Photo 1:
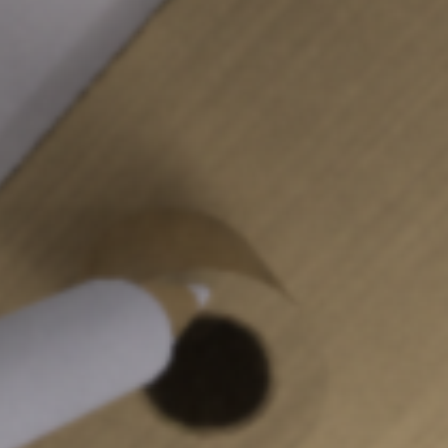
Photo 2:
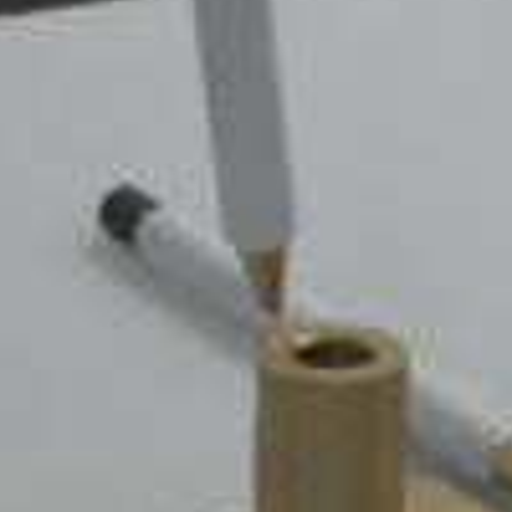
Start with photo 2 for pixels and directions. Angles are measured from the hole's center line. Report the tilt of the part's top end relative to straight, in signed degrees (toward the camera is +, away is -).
+24.6°
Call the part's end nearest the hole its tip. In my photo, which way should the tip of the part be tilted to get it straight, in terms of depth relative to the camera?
Toward the camera
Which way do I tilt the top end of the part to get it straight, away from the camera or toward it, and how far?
Away from the camera, 24.6 degrees
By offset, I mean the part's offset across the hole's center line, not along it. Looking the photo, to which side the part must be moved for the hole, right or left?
Right
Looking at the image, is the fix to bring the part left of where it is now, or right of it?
The fix is to bring it right.
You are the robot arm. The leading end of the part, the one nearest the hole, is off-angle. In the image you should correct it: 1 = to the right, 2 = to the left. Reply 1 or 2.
2
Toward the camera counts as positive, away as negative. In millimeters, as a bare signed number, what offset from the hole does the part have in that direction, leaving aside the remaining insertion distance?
-2.2
